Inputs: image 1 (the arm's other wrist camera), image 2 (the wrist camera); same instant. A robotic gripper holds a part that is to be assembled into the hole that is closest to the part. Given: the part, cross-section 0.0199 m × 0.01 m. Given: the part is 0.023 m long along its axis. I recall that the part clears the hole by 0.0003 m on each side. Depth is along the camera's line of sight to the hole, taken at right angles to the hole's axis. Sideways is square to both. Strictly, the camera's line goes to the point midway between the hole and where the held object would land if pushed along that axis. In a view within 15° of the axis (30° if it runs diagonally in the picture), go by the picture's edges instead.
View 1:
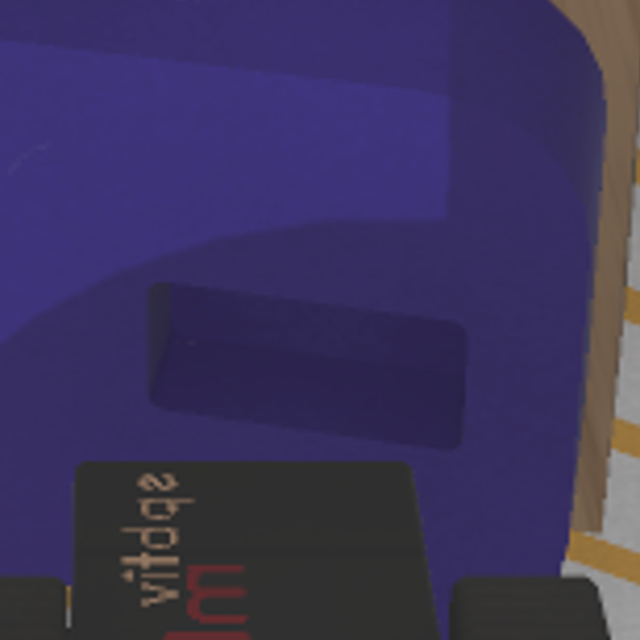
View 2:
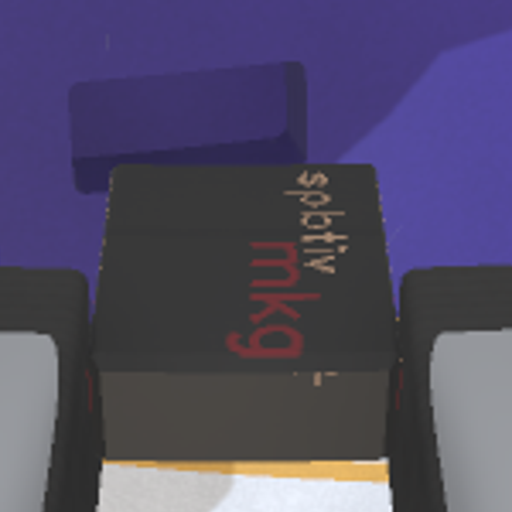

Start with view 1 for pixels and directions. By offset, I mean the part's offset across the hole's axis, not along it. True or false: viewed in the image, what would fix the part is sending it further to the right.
True
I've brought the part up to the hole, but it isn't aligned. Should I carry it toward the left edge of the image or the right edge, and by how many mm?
The right edge, 1 mm
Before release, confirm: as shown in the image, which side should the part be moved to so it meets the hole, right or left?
Right
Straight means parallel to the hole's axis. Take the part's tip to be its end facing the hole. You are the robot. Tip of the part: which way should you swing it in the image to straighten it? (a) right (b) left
a
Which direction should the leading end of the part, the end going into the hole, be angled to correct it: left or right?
right
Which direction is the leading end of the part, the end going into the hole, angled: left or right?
left
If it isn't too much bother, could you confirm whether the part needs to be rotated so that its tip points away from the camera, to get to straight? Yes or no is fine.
No
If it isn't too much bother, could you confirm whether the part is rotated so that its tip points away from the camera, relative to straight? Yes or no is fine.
Yes
